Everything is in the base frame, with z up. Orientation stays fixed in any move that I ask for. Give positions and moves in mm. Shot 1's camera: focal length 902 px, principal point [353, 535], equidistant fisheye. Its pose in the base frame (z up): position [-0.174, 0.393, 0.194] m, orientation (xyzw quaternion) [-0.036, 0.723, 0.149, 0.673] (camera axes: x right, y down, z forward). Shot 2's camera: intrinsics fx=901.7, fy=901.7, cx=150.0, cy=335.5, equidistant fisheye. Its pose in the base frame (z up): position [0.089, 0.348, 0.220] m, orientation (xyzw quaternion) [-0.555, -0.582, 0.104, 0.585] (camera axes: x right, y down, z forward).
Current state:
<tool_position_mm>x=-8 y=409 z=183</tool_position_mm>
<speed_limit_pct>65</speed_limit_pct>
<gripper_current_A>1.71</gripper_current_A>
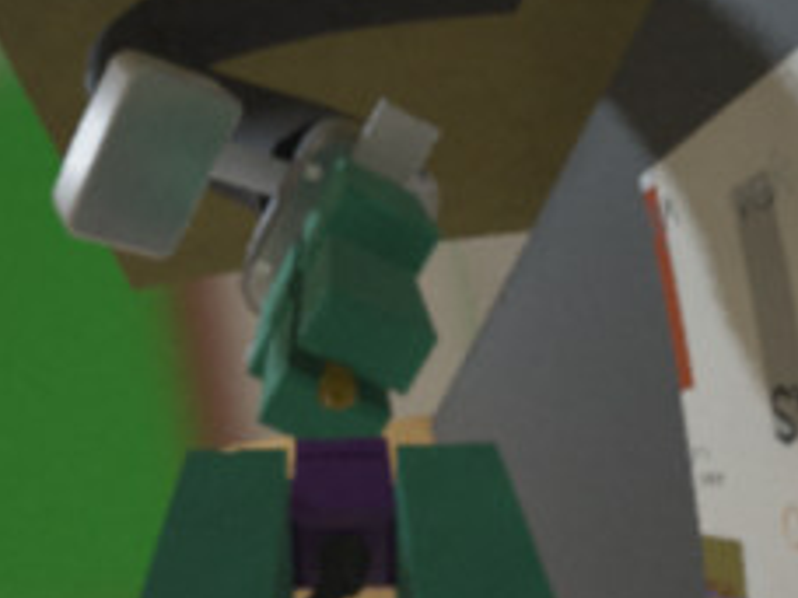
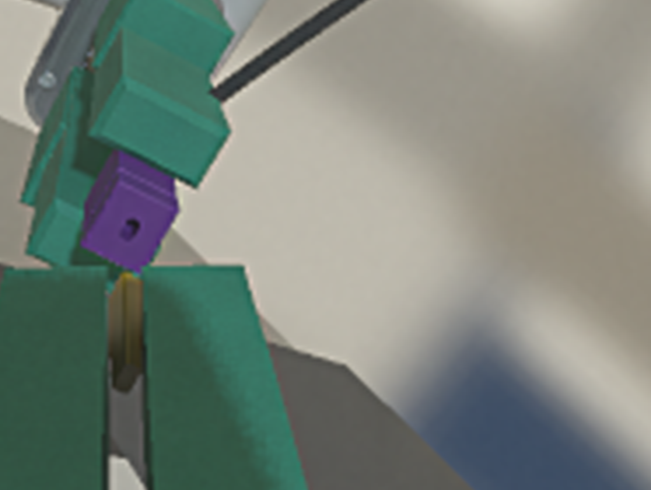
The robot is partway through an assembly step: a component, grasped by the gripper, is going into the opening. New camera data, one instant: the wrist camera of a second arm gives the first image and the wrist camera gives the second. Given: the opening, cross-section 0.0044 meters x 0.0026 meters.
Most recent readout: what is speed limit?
65%
